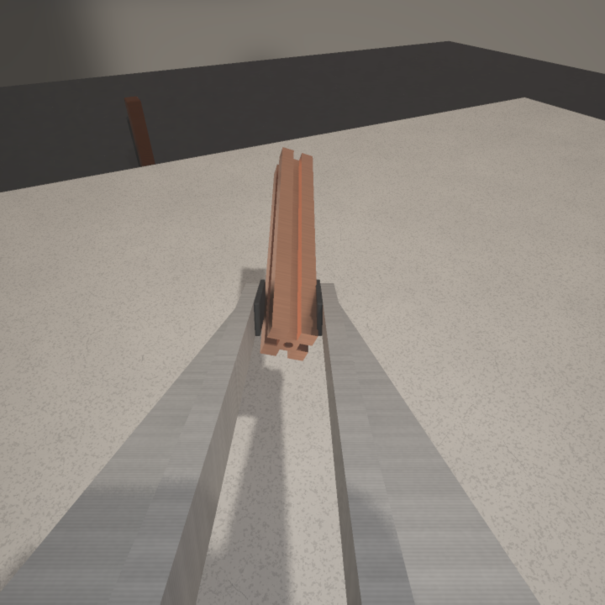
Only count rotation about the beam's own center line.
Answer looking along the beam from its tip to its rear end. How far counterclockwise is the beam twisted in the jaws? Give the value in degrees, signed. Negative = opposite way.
19
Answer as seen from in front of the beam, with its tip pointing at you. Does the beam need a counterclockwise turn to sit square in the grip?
No
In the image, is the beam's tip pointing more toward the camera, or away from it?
Away
